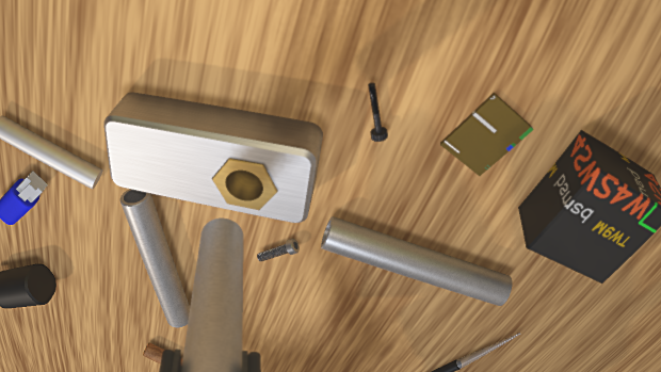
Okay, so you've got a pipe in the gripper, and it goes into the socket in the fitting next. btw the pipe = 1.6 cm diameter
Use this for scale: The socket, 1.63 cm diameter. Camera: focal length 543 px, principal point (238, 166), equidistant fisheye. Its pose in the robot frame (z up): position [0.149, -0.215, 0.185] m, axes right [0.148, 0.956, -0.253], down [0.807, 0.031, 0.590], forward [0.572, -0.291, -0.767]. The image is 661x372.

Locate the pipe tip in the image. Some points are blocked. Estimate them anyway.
(222, 236)

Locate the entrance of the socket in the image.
(244, 185)

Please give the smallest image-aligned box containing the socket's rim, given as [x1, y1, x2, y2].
[225, 170, 263, 200]

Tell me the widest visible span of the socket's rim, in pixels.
39 px

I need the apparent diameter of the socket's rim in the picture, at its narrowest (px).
29 px

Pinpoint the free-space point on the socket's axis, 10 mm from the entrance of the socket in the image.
(237, 201)

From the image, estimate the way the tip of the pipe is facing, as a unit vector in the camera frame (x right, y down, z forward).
[0.01, -0.39, 0.92]

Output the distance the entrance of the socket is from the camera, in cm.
22.5 cm

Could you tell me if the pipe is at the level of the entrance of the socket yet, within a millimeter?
No

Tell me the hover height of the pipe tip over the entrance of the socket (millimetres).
30 mm

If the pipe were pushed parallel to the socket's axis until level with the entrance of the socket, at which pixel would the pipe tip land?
(242, 186)

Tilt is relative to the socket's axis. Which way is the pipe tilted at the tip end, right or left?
Left

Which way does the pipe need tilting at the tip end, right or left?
Right

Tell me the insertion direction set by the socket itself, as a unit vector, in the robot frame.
[0.00, 0.00, -1.00]

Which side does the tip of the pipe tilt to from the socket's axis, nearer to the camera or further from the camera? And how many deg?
Further, 18°

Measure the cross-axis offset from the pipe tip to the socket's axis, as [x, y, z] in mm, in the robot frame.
[-0.5, 0.9, 0.0]

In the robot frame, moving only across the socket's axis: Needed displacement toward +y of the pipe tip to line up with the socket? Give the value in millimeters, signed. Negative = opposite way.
1

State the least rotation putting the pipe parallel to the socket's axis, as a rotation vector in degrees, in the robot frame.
[16, 13, 0]
